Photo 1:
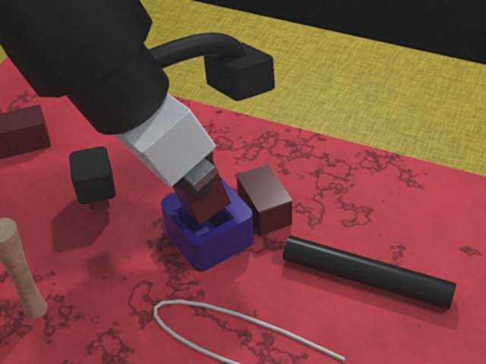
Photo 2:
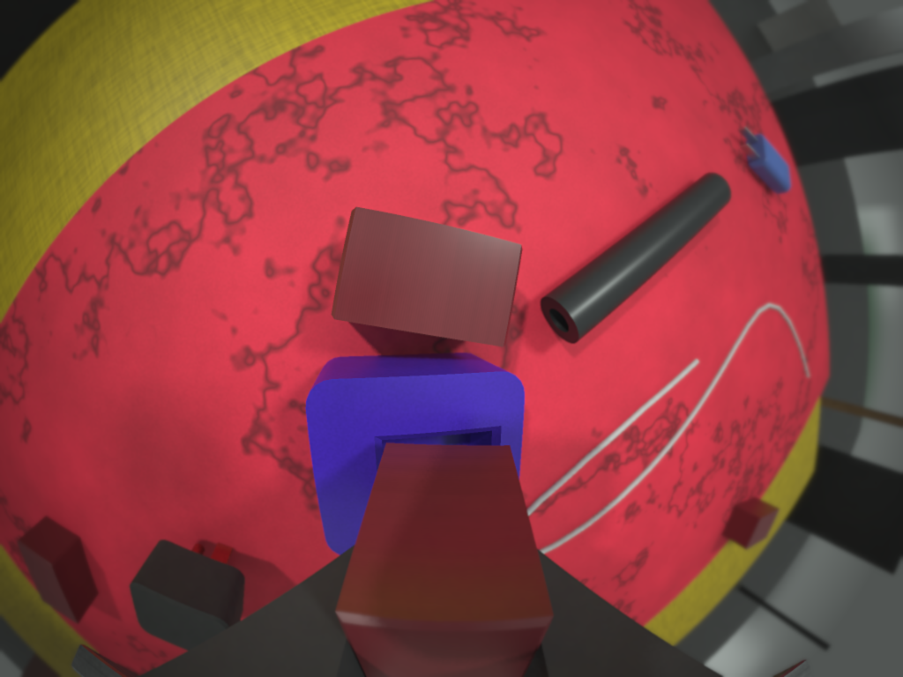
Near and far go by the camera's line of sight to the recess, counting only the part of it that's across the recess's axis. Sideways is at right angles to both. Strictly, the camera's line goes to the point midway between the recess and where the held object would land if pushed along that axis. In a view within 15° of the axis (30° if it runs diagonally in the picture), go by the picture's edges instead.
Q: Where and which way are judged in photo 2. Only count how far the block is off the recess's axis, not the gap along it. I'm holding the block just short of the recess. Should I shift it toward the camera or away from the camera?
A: I should shift it away from the camera.

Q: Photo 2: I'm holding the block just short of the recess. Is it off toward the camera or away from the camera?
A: It's off toward the camera.

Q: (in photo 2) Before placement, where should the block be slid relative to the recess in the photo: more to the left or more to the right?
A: It should be slid more to the left.

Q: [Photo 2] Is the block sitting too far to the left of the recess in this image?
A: No

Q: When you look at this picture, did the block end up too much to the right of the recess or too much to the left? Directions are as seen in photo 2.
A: right

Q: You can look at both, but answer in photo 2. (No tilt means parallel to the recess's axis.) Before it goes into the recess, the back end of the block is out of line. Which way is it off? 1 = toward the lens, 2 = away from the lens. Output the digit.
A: 2

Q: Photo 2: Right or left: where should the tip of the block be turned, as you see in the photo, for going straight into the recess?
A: left
